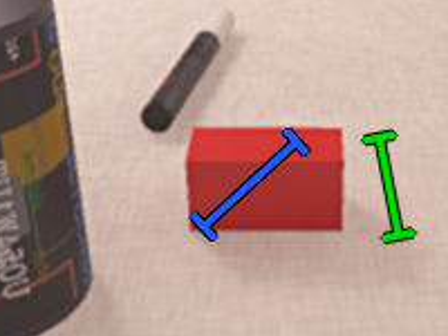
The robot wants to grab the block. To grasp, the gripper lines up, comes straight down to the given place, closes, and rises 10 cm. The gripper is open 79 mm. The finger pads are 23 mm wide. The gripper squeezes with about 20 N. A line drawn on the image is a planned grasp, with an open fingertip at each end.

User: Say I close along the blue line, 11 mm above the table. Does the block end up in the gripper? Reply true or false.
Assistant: true
